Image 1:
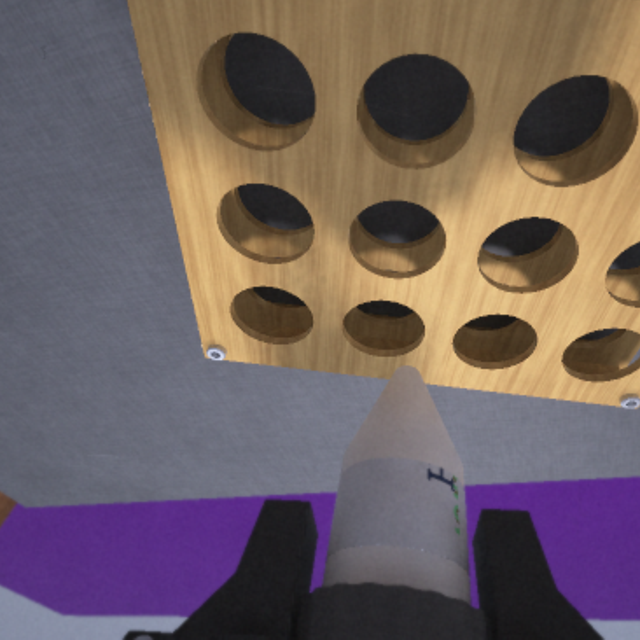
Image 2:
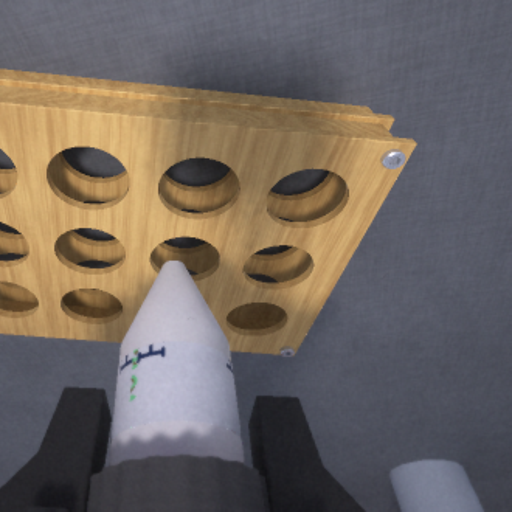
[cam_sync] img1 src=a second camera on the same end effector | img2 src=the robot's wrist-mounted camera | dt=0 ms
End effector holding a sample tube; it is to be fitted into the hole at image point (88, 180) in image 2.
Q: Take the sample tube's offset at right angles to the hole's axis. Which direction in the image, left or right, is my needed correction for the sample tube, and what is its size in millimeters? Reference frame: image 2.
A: Left, 30.1 mm
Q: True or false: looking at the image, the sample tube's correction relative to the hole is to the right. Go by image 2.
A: False
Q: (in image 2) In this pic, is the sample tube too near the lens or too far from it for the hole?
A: Too far
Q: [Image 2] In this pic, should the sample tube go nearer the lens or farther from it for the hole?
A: Nearer
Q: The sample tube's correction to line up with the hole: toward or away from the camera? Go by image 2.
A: Toward
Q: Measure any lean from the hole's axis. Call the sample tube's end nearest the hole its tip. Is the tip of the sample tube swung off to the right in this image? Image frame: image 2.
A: No.
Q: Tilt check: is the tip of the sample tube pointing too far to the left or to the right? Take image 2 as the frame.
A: left
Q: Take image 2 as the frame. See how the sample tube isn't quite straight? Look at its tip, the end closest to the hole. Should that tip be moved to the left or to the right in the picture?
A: Right
